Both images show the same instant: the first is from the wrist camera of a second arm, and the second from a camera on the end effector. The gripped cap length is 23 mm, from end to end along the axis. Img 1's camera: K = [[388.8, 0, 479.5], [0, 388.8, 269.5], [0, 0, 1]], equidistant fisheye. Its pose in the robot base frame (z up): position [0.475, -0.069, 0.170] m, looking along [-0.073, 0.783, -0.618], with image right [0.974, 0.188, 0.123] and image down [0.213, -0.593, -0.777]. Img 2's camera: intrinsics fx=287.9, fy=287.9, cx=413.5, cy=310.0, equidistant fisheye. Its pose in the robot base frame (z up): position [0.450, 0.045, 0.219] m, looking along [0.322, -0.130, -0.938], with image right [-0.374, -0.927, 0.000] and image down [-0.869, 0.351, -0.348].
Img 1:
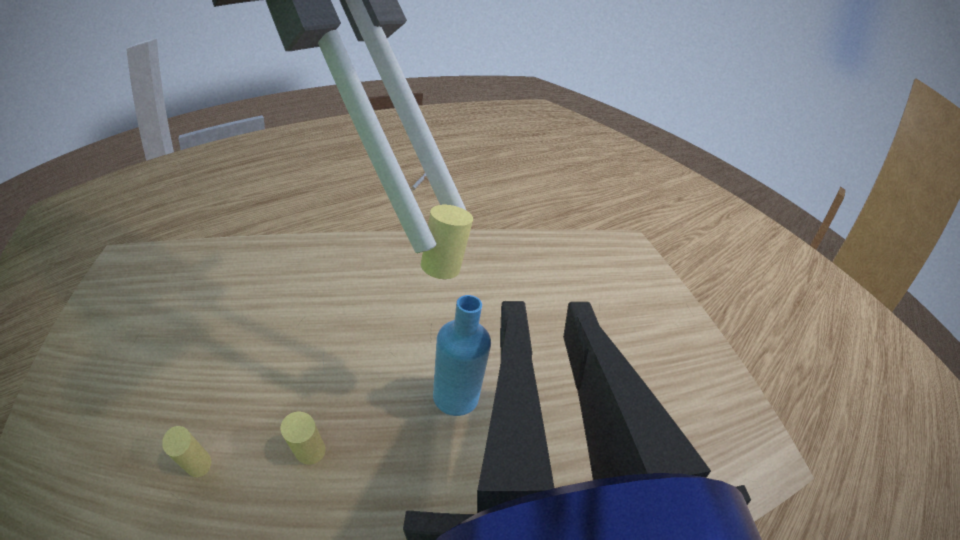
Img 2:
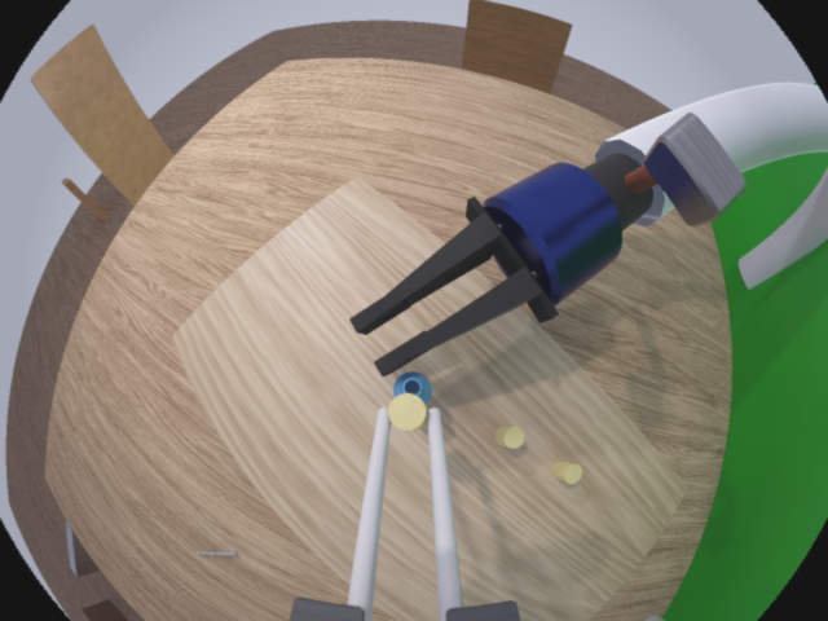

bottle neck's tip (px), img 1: x=469, y=303

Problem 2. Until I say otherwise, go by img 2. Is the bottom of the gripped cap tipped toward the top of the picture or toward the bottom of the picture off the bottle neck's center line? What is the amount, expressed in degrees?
down, 3.0 deg

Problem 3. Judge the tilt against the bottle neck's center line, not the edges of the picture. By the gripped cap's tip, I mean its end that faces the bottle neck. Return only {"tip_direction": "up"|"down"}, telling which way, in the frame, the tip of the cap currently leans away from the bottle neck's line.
{"tip_direction": "down"}
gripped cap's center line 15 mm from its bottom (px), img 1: x=447, y=234

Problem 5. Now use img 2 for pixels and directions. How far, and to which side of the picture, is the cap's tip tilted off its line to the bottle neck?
7.1° to the right
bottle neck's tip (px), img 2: x=412, y=387
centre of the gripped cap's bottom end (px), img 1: x=440, y=267
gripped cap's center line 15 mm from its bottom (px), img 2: x=409, y=412
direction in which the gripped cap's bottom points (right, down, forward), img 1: [-0.23, 0.81, 0.55]
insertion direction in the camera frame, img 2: [0.00, 0.35, 0.94]
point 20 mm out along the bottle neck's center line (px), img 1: x=475, y=262
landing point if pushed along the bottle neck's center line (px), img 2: x=413, y=414

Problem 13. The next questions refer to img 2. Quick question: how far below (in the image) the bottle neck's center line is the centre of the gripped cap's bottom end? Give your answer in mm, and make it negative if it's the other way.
14

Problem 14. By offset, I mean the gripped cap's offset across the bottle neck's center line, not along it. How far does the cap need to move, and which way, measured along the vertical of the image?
14 mm toward the top
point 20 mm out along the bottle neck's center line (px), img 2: x=412, y=383
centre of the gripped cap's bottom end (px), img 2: x=413, y=414
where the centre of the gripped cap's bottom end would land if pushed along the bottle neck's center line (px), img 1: x=438, y=288
